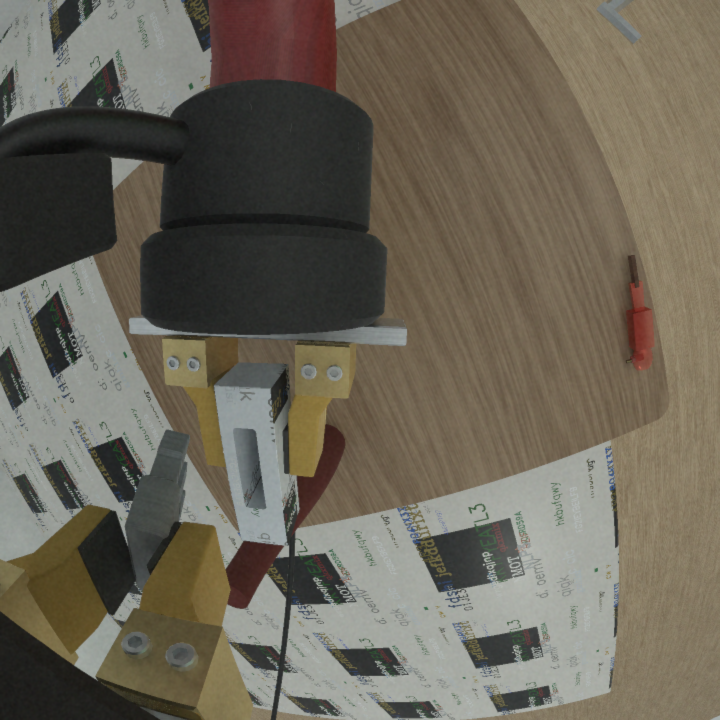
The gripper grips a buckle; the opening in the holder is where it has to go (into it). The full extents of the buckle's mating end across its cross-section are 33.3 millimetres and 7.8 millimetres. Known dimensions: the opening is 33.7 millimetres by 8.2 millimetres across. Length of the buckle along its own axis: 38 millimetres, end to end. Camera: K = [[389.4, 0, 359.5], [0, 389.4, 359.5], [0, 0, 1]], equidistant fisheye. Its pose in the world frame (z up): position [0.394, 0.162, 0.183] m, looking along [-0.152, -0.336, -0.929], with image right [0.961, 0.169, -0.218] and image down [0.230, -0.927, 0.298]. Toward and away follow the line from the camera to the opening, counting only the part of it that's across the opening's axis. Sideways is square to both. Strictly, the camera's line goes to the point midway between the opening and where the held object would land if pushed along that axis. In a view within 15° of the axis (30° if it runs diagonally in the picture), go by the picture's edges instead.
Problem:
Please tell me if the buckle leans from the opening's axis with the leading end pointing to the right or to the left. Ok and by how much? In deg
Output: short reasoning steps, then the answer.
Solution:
Leading end at [175, 465]
30 mm back along its center line: [155, 542]
If it were straight, that would be at [128, 523]
The difference has a component of 31.8 px to the right
At about 3.73 px/mm, that's 31.8 / 3.73 = 8.5 mm
Its back end leans asin(8.5 / 30) = 16° that way, so its leading end points to the left
Answer: 16° left

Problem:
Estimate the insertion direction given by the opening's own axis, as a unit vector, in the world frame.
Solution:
[-0.16, -0.02, -0.99]

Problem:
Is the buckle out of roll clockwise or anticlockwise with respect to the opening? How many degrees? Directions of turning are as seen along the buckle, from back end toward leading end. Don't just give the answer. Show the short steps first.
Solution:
Across its leading end, its midline runs from [164, 462] to [187, 467]
Matched to the opening, that would run from [164, 465] to [186, 465]
So it's rolled about 19° clockwise
Answer: 19° clockwise

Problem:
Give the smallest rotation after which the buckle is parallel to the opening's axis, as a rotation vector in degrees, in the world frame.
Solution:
[-11, -13, 2]

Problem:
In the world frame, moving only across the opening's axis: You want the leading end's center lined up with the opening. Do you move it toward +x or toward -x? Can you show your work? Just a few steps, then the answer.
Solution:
Move to the right ≈ 21.6 mm, along [0.88, -0.46, -0.13]
Move away from the viewer ≈ -5.4 mm, along [-0.45, -0.89, 0.09]
x: 21.6 × 0.88 + -5.4 × -0.45 = 21.4 mm
Answer: +x

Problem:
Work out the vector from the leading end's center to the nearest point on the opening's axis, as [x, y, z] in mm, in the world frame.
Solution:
[21.4, -5.1, -3.3]

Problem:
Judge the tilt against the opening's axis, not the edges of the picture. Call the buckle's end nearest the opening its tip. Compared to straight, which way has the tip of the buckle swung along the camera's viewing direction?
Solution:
Toward the camera

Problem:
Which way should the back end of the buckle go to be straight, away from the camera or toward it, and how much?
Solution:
Toward the camera, 4 degrees.

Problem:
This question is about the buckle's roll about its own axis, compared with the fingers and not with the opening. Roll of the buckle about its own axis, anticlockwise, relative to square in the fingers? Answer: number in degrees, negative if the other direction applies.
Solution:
-19

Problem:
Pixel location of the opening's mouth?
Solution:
[249, 471]

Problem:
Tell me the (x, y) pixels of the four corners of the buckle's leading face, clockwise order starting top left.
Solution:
[165, 428], [190, 434], [185, 495], [164, 491]

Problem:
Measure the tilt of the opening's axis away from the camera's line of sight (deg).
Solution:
40

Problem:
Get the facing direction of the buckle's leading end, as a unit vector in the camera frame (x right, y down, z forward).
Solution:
[-0.13, -0.51, 0.85]

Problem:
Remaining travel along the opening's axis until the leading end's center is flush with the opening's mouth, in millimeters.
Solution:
13.5 mm

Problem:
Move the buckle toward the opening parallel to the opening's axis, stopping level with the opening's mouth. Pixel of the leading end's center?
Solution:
[192, 444]
